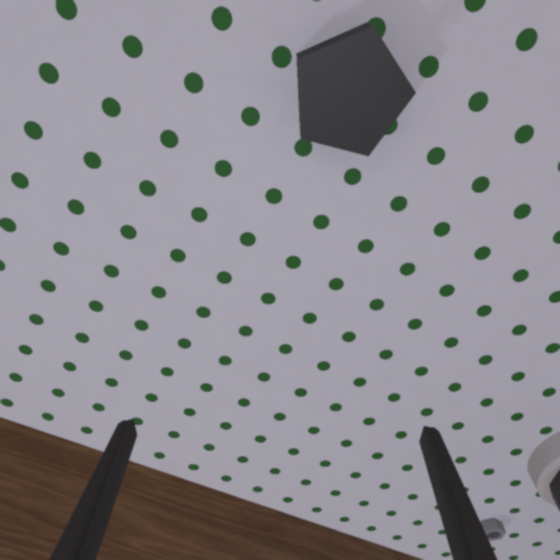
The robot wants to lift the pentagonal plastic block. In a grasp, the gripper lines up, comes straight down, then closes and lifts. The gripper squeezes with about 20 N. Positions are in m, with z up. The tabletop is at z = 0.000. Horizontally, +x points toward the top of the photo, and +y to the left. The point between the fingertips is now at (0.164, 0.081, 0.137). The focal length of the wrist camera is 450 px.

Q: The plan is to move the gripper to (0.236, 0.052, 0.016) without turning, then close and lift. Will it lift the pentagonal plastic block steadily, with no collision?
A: Yes.

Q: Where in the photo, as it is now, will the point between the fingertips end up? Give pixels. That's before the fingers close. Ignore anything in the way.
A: (347, 102)

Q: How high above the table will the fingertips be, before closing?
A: 0.016 m

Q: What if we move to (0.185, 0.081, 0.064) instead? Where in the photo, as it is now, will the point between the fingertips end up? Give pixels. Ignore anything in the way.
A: (281, 253)

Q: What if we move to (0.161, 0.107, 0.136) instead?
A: (196, 430)

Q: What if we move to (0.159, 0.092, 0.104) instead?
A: (249, 365)

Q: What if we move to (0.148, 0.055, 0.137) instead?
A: (354, 461)

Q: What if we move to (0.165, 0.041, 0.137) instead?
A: (405, 429)

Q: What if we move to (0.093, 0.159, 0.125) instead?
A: (95, 514)

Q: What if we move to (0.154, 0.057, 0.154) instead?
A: (359, 497)

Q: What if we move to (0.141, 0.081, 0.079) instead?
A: (280, 356)
